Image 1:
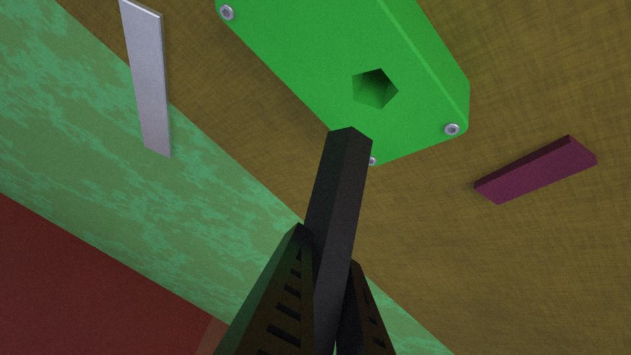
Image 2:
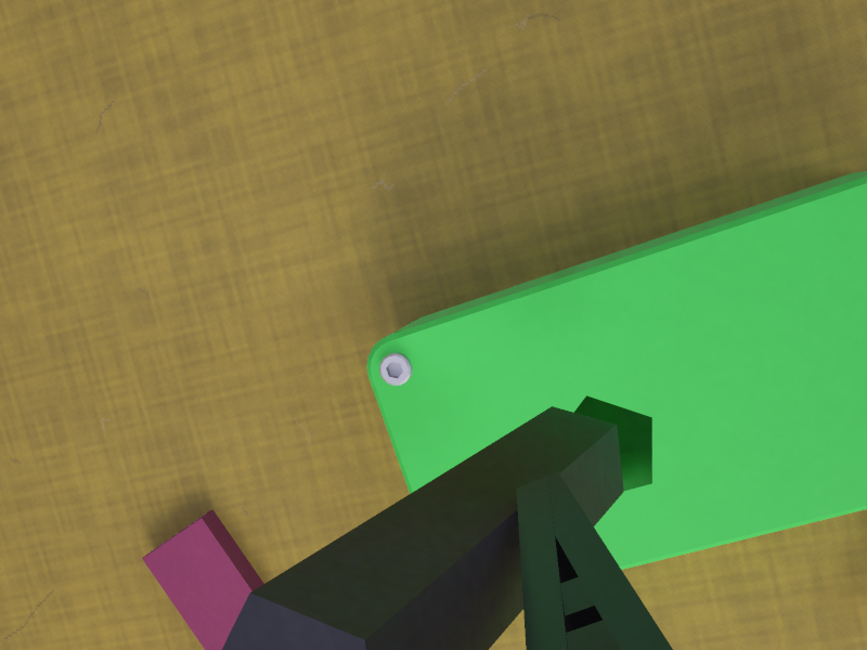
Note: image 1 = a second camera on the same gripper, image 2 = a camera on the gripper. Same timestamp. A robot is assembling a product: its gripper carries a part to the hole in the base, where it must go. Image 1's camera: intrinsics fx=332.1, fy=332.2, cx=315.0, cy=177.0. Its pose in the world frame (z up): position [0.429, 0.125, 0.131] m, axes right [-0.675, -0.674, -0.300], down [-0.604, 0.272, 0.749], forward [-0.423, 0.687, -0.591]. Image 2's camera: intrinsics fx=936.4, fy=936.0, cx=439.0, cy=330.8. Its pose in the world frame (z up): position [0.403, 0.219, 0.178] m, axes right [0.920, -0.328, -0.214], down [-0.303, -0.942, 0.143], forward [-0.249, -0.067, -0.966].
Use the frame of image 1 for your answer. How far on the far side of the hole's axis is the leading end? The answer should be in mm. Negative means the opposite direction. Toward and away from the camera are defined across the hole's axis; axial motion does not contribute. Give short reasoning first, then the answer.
Image 1: leading end at [349, 140], hole at [372, 89]
Image 2: leading end at [574, 459], hole at [604, 449]
Let g be the gap along the axis, d the offset away from image 1's camera, and s the offset to the right in image 1
s ≈ -1.9 mm
In image 1 it looks 17.2 mm out along the axis: 0.6 g + 0.8 d + 0.01 s = 17.2
In image 2 it looks -3.7 mm across the axis (right is positive): -0.9 d - 0.44 s = -3.7
Solving: g = 22.0 mm, d = 5.0 mm
Answer: 5.0

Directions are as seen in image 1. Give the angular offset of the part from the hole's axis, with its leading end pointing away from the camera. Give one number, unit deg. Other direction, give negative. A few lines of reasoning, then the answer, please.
If it were straight, the part would be seen about 46° from end-on
It's seen about 56° from end-on
Its back end leans 56 - 46 = 10° further from the camera, so its leading end points nearer to the camera
Answer: -10

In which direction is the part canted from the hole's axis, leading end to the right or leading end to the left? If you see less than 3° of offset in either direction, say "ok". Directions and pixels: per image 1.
left

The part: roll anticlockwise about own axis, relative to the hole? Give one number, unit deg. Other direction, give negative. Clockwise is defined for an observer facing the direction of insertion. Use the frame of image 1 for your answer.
6
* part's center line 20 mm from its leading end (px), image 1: [337, 194]
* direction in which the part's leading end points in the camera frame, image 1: [0.23, -0.87, 0.44]
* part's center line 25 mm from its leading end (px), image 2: [512, 512]
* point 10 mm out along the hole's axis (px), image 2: [601, 467]
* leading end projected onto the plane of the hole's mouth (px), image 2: [585, 420]
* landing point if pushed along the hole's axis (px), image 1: [364, 99]

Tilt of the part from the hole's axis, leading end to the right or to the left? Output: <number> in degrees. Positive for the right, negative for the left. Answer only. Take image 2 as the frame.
12
